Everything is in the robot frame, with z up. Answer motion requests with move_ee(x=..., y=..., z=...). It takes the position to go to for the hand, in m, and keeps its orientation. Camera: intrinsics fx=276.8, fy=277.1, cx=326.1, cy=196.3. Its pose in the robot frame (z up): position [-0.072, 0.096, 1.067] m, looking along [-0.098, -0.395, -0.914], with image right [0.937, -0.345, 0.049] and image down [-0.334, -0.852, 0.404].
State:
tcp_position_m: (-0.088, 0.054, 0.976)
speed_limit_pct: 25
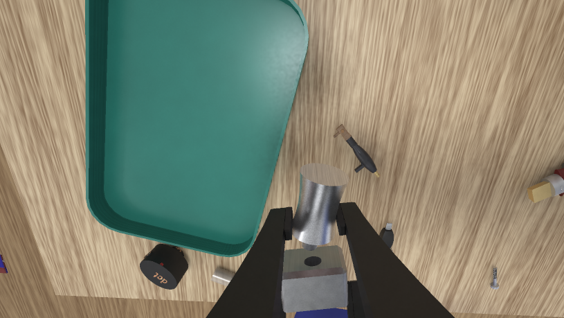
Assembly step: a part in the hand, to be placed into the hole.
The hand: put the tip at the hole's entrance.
move_ee(x=-0.089, y=0.049, z=0.978)
